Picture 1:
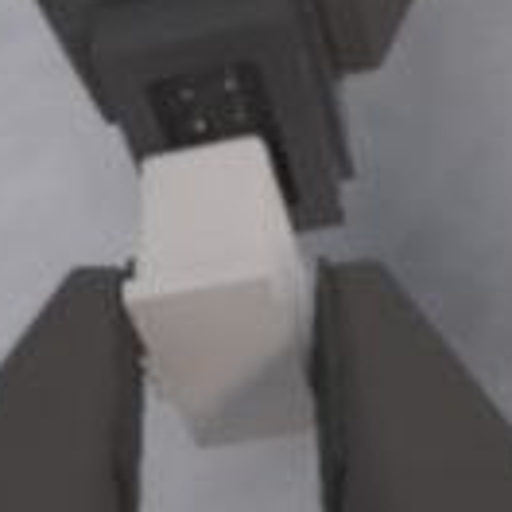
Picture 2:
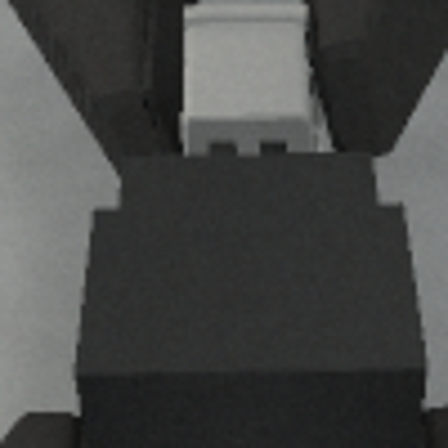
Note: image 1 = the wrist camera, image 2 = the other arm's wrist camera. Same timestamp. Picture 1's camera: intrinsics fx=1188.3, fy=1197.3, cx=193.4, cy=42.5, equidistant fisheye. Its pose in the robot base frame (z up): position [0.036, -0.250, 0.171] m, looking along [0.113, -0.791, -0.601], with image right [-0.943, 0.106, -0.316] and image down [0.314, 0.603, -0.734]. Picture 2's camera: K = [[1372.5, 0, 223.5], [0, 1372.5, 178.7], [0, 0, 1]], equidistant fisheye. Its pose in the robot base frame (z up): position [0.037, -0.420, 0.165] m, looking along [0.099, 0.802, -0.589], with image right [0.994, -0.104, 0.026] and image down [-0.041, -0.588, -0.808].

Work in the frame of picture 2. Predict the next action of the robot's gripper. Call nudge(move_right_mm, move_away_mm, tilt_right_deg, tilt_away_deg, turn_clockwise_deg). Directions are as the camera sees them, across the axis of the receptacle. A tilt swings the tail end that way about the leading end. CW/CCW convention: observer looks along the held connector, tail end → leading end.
nudge(0.0, 0.0, 0, 0, 0)

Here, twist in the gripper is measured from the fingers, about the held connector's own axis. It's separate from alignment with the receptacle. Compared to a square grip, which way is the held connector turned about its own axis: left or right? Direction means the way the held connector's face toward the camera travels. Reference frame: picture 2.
Right
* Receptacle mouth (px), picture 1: (225, 147)
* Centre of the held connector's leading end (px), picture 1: (227, 223)
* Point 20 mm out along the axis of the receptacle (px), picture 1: (229, 304)
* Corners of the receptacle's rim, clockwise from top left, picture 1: (141, 82), (256, 57), (302, 206), (198, 226)
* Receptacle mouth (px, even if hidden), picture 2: (249, 289)
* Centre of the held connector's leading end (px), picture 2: (248, 209)
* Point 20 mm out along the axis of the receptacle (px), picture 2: (247, 142)
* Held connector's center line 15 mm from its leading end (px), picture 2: (246, 110)
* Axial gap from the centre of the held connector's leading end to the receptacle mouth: 10.2 mm
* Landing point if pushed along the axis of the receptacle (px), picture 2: (249, 289)
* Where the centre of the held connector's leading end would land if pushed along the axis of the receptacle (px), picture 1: (226, 147)
